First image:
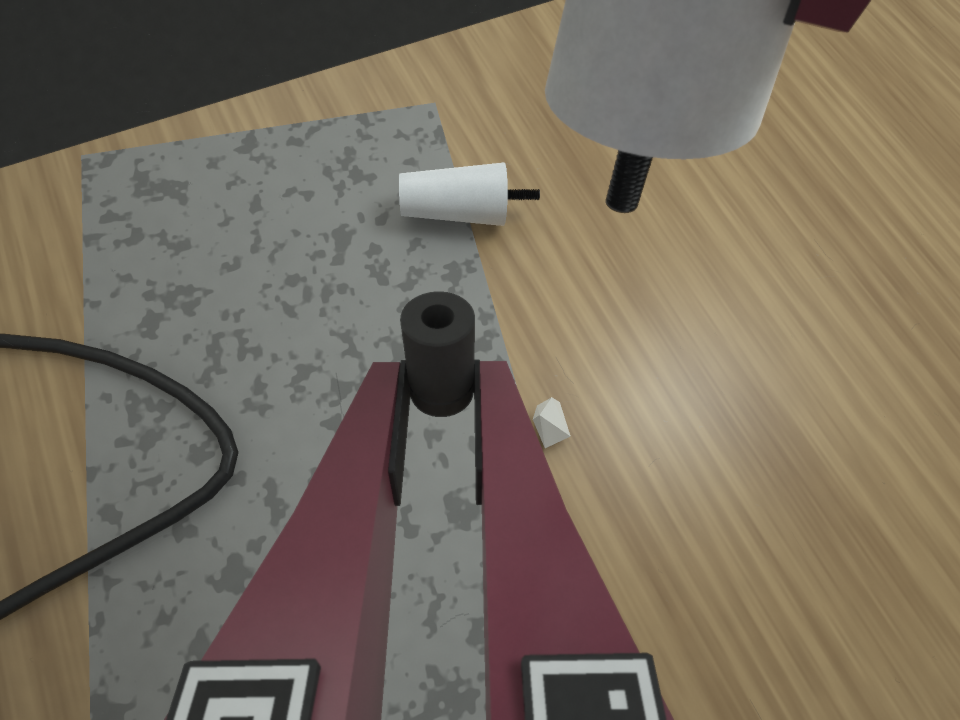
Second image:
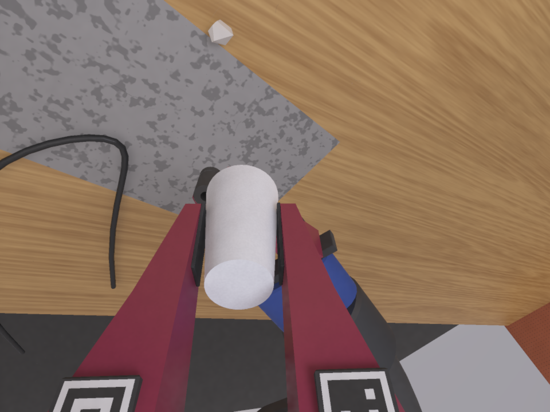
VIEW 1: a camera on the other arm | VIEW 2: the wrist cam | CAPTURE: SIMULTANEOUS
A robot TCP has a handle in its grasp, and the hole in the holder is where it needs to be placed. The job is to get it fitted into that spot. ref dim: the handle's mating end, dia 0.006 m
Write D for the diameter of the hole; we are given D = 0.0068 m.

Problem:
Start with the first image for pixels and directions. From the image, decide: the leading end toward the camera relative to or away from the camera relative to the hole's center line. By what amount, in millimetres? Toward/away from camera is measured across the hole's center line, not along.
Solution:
Away, 9.8 mm
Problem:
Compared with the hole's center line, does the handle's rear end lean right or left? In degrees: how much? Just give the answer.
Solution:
Right, 1°
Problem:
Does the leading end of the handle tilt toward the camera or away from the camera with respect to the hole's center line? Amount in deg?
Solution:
0°
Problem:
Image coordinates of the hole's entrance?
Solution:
(437, 316)
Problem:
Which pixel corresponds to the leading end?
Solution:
(621, 203)
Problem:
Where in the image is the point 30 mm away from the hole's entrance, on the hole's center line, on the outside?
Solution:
(430, 190)
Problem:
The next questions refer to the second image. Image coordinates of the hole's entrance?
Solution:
(206, 196)
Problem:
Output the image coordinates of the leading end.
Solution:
(243, 178)
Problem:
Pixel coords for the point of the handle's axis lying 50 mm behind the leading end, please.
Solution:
(241, 239)
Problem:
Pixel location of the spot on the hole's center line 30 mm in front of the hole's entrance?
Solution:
(198, 225)
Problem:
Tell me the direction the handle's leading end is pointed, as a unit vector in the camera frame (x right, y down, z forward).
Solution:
[-0.07, -0.52, 0.85]
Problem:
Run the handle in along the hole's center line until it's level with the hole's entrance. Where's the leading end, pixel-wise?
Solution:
(244, 159)
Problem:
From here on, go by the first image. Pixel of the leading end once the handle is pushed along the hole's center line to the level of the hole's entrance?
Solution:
(597, 298)
